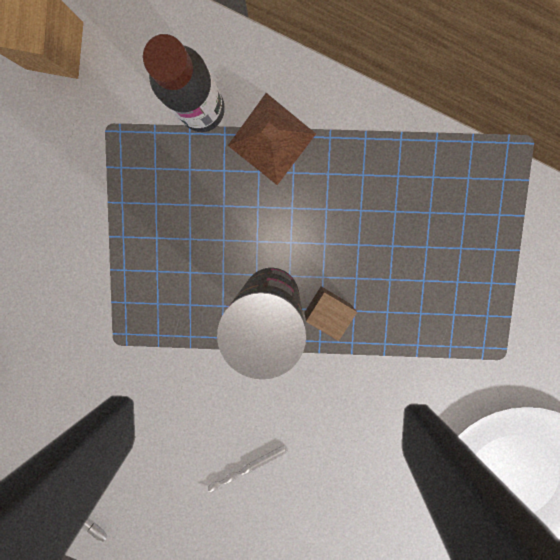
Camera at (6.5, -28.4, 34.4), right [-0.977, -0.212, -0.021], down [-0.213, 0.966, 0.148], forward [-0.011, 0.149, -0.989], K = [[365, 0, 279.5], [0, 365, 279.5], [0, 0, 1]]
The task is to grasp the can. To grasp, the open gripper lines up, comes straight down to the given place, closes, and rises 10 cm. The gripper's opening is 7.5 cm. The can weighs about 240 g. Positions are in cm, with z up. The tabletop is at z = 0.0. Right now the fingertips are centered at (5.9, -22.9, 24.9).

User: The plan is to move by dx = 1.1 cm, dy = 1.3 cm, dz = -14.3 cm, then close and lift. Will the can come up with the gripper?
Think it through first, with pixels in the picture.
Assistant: Open fingertips: (203, 321) and (315, 324)
Their height above the table: 10.6 cm
Way in: clear.
The fingers overlap it by 2.8 cm from their tips.
Width at the pads: 5.3 cm
Once gripped, the pads press on it head-on.
Weight: about 240 g
Center of mass: (267, 311), 0.1 cm horizontally from the middle of where it's gripped
The pads can hold that.
Answer: Yes.
